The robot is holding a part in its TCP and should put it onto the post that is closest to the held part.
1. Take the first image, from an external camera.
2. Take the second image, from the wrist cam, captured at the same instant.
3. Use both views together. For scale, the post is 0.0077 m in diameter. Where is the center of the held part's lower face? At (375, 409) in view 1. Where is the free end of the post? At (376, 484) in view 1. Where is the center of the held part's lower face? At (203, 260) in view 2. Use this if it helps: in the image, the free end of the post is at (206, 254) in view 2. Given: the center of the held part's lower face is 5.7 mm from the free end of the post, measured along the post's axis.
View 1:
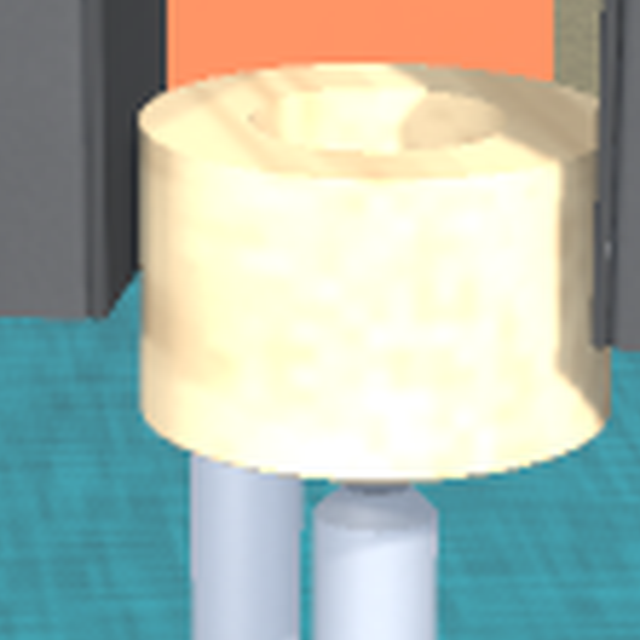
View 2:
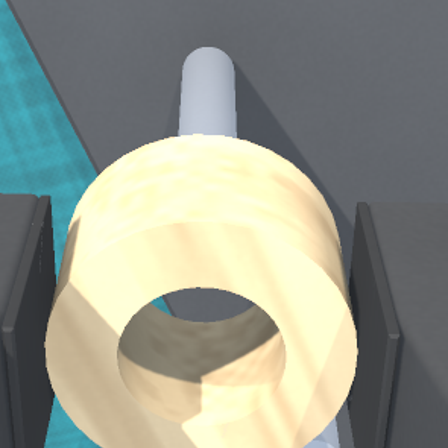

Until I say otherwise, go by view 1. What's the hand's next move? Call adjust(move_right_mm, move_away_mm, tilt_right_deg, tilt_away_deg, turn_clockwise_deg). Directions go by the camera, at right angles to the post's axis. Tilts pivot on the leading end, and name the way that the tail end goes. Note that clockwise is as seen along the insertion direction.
adjust(0.1, 2.6, 0, 0, 0)
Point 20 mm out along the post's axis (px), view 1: (380, 167)
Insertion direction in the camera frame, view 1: [0.00, 0.92, 0.39]
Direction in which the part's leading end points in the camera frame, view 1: [0.00, 0.92, 0.40]
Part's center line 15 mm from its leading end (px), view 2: (202, 341)
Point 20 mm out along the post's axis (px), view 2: (204, 360)
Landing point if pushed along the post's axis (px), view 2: (204, 233)
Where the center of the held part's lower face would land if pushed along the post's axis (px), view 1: (373, 498)

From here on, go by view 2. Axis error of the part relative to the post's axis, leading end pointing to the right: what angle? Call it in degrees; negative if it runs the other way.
0
